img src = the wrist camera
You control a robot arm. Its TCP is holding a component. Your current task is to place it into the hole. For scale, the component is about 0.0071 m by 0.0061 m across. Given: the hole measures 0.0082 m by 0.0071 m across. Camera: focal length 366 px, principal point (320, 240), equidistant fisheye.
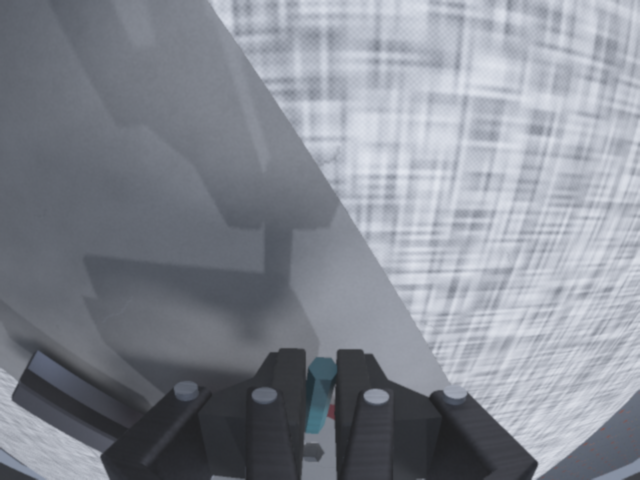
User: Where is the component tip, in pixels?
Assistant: (312, 424)
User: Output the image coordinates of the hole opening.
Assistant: (312, 452)
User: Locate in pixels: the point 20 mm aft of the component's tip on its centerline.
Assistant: (318, 392)
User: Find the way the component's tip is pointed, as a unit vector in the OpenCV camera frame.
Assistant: [-0.10, 0.80, 0.59]
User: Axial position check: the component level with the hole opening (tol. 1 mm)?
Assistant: no
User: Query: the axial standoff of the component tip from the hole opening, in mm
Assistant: 18.0 mm
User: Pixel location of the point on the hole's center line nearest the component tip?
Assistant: (316, 431)
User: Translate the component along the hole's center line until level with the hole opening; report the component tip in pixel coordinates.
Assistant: (308, 446)
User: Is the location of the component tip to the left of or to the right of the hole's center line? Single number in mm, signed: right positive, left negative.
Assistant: -1.7
